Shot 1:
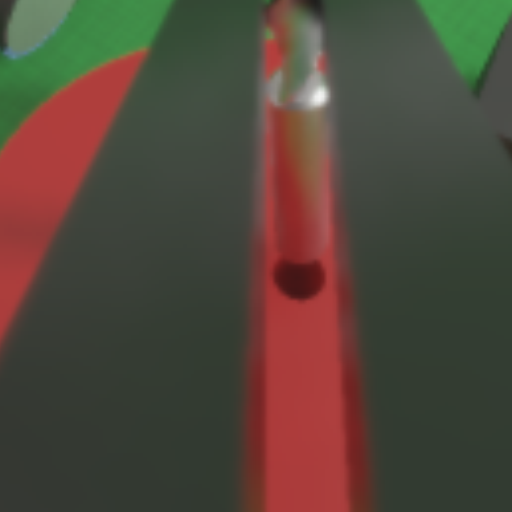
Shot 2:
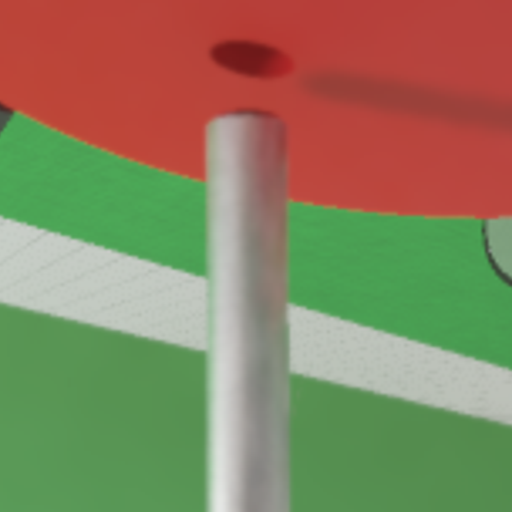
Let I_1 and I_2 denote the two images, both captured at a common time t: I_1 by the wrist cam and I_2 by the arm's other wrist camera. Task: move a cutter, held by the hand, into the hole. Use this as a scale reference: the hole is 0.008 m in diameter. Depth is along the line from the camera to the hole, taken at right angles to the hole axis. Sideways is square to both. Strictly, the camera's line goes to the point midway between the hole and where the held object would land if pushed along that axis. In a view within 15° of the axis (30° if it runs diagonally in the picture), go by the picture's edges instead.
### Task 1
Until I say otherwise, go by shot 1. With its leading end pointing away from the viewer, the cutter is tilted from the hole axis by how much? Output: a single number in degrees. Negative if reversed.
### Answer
-1

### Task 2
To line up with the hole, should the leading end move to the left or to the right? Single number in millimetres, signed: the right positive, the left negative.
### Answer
1.4

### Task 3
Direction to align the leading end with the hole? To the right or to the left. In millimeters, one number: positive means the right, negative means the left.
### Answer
1.4

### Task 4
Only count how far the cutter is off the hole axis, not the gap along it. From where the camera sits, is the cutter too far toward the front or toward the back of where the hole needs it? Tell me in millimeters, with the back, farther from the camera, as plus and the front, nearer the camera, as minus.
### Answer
+2.7 mm

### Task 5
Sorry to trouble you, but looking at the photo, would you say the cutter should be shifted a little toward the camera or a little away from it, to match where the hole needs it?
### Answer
toward

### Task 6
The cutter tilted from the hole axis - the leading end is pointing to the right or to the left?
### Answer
right

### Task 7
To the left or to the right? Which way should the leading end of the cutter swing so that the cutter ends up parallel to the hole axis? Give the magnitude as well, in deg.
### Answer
11 degrees left
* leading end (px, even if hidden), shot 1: [301, 244]
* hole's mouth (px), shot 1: [299, 275]
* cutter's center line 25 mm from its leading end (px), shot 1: [298, 146]
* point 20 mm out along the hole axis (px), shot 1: [323, 215]
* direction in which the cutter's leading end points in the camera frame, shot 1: [0.04, 0.63, 0.78]
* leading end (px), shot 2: [247, 118]
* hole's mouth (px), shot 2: [252, 60]
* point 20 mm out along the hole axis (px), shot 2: [213, 269]
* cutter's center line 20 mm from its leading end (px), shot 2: [247, 331]
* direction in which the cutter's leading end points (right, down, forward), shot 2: [0.00, -0.99, 0.11]
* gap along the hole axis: 4.5 mm
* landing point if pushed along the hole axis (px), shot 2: [255, 73]
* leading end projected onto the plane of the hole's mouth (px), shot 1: [296, 257]

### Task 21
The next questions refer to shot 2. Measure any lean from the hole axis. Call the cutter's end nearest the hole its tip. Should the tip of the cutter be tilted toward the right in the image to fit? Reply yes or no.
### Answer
yes

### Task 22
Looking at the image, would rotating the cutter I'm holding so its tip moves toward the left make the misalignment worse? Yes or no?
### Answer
Yes
